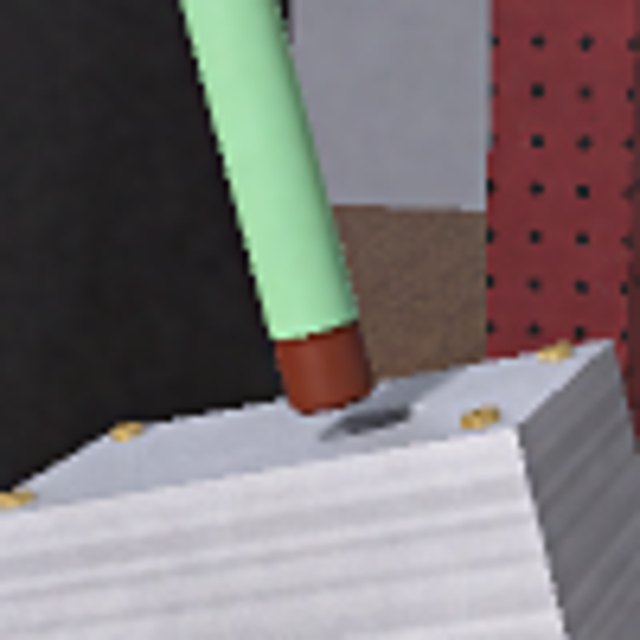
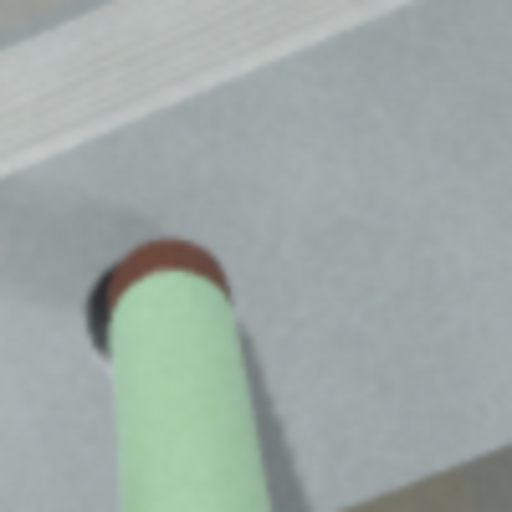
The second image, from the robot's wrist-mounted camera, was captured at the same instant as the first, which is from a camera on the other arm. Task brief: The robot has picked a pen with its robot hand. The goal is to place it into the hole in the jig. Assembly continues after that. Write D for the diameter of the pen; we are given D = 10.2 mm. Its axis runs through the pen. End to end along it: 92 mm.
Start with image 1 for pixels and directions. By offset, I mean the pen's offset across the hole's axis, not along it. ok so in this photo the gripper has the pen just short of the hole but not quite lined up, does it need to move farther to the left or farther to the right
farther to the right
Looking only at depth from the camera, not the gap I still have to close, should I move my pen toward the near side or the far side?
Toward the far side.
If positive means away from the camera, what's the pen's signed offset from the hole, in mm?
-2.2 mm
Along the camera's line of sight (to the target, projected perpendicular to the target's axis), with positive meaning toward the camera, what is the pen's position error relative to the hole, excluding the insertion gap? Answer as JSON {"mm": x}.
{"mm": 2.2}
